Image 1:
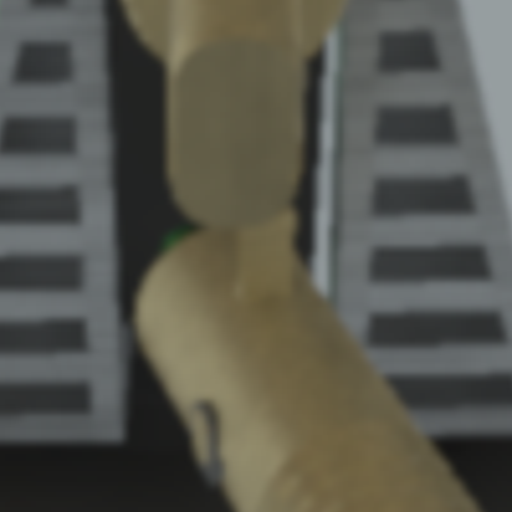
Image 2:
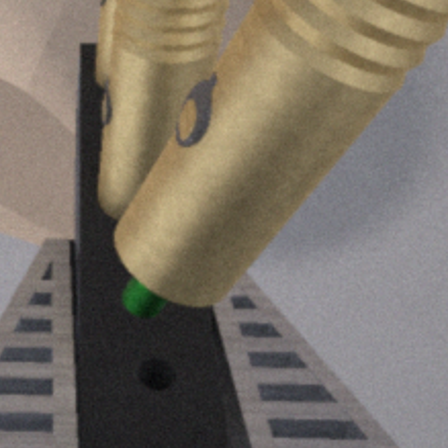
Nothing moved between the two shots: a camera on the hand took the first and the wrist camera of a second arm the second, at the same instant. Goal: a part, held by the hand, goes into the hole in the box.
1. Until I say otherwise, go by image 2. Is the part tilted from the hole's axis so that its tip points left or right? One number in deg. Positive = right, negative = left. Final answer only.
-20
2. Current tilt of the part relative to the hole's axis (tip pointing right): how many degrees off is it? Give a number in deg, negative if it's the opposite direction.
-20
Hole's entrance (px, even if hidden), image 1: (229, 180)
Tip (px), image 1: (187, 251)
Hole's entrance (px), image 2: (156, 374)
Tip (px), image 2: (140, 303)
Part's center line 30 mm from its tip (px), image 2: (313, 62)
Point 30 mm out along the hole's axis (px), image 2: (200, 163)
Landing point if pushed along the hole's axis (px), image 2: (129, 368)
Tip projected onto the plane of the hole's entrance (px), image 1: (189, 173)
